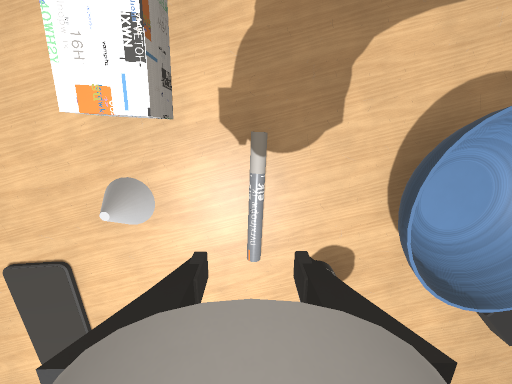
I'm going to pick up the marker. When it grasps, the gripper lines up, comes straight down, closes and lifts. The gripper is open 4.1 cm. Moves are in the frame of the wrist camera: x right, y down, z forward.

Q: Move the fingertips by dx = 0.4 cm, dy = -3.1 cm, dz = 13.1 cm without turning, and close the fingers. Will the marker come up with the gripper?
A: Yes.

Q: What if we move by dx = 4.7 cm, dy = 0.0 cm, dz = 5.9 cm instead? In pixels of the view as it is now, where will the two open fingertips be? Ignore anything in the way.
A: (288, 238) and (343, 237)

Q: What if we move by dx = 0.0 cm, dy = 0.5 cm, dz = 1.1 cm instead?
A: (211, 267) and (289, 267)

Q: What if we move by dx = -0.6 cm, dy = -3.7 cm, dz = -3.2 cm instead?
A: (170, 184) and (293, 185)

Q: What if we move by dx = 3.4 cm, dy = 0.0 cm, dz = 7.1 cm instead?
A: (270, 235) and (321, 234)

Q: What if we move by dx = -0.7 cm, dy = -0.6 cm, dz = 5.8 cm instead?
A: (216, 230) and (271, 230)

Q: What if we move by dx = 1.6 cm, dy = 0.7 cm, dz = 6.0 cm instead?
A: (247, 246) and (301, 246)

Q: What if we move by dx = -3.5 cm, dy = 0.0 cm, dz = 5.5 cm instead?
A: (175, 239) and (232, 239)

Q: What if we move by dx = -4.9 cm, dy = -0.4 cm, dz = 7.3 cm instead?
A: (167, 229) and (218, 229)
